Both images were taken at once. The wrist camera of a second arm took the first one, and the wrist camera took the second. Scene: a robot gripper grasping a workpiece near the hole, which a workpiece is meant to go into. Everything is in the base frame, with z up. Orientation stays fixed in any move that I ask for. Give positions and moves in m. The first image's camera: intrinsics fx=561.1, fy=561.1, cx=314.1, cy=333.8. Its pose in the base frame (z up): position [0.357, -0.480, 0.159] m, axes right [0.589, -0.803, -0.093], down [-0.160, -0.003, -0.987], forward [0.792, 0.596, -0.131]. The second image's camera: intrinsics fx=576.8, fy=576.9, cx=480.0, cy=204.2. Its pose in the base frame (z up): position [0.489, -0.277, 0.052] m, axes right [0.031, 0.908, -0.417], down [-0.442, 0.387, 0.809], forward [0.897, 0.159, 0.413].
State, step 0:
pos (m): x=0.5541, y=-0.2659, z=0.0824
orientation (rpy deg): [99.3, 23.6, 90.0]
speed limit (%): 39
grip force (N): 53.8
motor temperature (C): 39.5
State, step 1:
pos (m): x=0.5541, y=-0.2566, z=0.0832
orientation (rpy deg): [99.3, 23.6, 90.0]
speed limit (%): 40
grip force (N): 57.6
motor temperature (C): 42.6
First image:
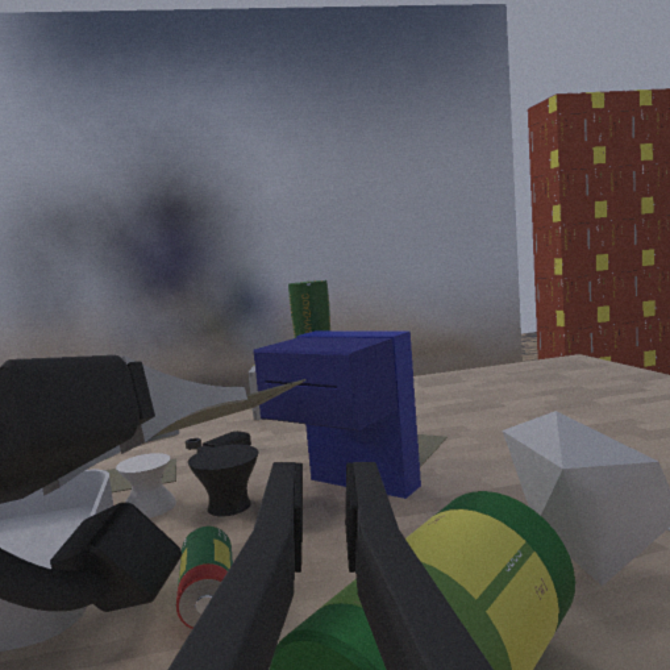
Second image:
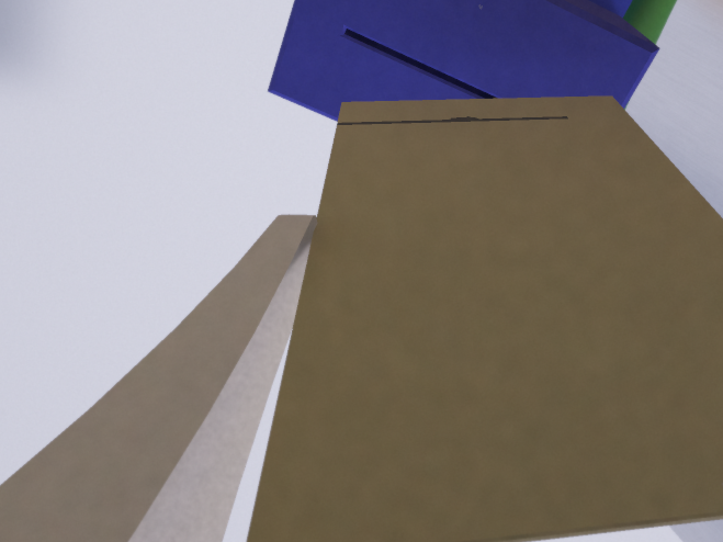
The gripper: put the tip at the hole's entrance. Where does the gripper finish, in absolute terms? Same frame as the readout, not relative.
x=0.5682, y=-0.2607, z=0.0857

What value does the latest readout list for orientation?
[99.3, 23.6, 90.0]
